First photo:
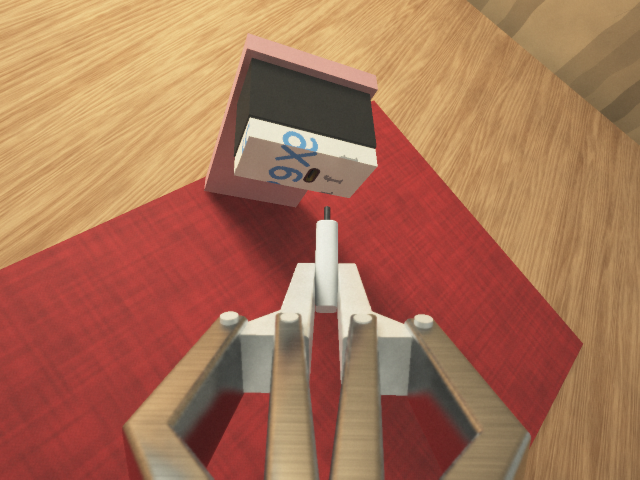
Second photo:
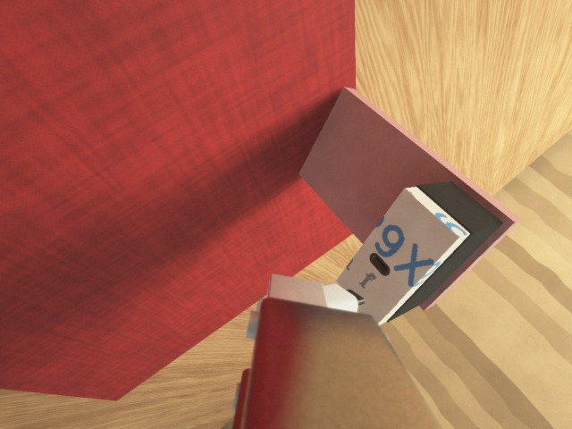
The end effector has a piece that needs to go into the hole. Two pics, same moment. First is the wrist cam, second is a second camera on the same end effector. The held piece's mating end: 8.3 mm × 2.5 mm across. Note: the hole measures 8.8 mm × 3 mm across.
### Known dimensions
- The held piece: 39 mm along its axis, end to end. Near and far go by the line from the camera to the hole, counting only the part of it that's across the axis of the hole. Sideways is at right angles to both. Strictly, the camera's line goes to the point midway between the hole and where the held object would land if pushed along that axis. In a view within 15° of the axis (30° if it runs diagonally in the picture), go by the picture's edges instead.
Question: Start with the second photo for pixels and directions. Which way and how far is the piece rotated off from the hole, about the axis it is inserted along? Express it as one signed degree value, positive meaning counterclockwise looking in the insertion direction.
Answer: +24°
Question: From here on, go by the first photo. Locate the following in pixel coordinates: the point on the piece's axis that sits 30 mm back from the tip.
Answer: [326, 284]
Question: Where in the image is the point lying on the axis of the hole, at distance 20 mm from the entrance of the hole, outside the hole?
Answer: [313, 216]
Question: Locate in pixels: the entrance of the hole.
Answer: [311, 175]
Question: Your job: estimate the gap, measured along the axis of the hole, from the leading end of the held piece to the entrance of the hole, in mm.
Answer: 21 mm
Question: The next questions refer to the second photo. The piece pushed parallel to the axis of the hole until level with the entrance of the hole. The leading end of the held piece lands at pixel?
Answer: [388, 283]
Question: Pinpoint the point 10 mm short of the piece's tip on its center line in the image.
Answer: [337, 301]
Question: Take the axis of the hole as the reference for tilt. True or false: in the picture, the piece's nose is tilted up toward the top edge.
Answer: False
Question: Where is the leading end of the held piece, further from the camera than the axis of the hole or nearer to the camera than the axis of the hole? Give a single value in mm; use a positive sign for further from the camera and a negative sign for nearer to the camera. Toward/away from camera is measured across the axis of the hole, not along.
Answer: 0
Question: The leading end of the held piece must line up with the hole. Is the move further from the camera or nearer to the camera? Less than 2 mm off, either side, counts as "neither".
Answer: neither
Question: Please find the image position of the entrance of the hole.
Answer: [379, 264]
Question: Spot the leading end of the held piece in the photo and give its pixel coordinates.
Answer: [356, 296]
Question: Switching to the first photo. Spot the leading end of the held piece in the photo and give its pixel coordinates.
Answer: [327, 210]
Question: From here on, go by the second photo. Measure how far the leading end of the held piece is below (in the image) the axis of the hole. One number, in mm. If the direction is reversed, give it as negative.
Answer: 8
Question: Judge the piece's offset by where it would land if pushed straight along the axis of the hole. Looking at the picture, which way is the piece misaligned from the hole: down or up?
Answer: Down
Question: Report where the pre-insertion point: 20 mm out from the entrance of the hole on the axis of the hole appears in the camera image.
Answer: [348, 274]
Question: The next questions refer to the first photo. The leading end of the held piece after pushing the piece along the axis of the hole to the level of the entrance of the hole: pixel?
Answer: [324, 166]
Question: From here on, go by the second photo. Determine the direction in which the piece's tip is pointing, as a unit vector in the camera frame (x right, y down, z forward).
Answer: [0.78, -0.02, 0.62]
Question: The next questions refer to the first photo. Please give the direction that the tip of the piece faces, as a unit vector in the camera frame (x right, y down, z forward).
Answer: [0.02, -0.93, 0.37]
